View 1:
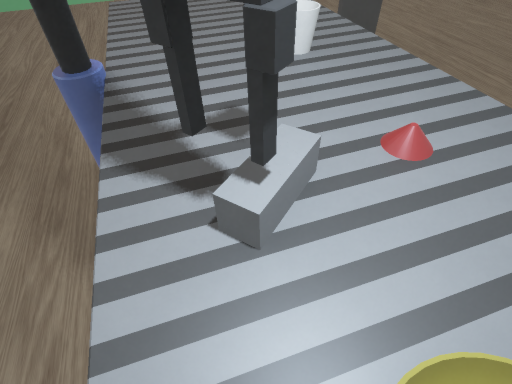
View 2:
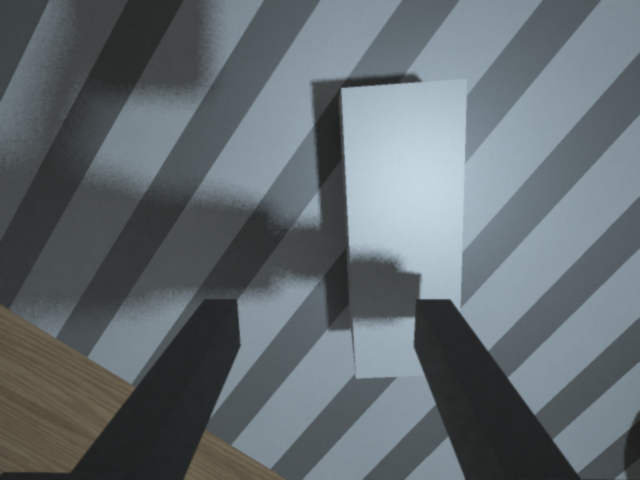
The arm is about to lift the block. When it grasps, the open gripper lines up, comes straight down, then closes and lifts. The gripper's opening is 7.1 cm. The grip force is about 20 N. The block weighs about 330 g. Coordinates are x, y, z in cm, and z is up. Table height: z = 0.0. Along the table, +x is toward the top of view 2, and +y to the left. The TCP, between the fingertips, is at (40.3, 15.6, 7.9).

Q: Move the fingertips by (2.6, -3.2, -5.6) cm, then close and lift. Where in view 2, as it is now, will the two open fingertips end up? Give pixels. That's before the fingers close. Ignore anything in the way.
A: (320, 229) and (456, 228)

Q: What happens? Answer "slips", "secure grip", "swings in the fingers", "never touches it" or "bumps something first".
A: secure grip

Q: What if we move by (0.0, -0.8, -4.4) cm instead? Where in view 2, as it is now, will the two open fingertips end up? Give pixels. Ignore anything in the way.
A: (273, 283) and (412, 282)

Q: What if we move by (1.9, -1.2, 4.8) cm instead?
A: (240, 341) and (501, 341)
